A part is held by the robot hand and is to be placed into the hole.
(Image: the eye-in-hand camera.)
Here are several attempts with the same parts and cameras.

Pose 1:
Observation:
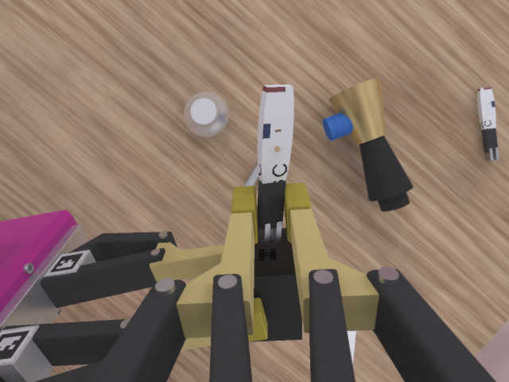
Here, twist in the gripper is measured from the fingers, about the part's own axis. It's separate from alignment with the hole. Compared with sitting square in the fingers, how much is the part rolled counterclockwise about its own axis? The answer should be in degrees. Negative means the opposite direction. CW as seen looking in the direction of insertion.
22

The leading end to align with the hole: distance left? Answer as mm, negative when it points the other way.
1.0
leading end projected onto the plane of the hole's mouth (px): (269, 255)

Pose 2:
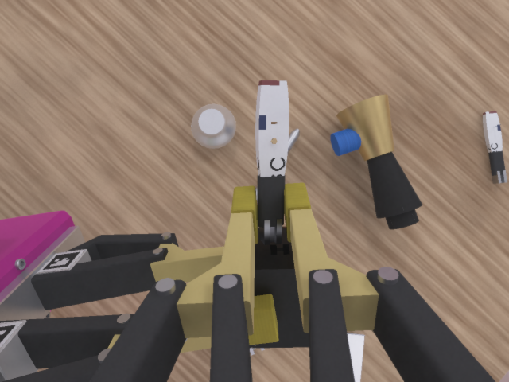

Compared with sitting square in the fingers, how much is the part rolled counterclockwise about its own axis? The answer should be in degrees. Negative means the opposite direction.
17

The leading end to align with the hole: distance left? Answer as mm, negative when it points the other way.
-3.6
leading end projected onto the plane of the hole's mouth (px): (270, 246)
